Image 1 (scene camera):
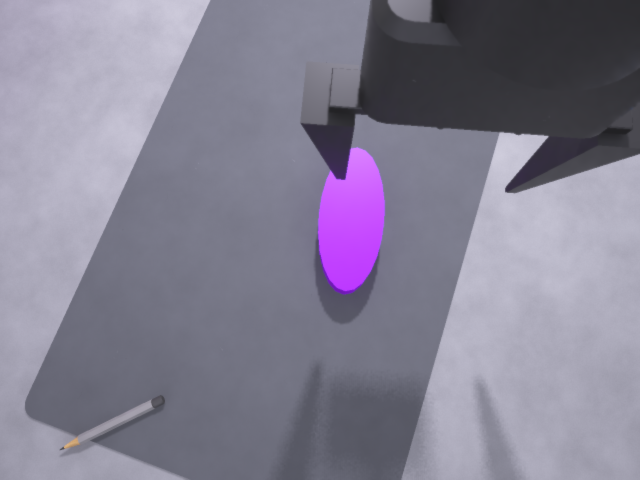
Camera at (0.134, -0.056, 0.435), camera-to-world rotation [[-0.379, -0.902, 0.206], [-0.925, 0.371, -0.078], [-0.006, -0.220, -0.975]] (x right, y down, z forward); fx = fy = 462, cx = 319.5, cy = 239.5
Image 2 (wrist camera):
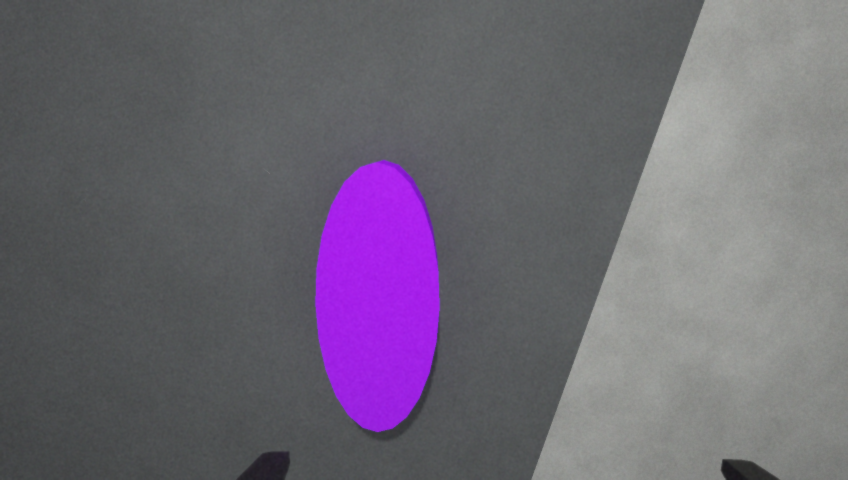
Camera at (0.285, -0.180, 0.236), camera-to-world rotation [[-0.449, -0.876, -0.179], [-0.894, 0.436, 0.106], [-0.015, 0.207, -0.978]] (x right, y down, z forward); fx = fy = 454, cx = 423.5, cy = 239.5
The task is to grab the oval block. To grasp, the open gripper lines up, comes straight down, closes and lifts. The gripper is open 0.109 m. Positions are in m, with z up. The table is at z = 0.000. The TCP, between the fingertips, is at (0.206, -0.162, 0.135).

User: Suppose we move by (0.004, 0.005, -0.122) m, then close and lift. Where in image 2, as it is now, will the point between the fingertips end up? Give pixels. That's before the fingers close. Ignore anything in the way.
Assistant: (454, 297)

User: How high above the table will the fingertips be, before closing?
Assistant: 0.013 m

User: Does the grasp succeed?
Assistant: No
